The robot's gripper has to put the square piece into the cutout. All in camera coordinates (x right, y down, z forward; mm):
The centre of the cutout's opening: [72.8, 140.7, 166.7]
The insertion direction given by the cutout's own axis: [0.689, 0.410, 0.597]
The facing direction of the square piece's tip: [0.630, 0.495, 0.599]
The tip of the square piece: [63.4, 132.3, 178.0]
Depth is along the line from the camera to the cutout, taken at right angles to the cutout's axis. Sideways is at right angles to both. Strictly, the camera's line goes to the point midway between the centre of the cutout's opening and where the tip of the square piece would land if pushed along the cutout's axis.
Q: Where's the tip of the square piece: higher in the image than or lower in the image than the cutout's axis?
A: Higher
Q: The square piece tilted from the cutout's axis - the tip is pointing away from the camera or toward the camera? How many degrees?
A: Away, 4.9 degrees
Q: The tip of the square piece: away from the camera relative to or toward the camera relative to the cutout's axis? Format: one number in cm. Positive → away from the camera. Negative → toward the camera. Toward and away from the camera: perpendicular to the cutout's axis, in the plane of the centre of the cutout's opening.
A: 0.8
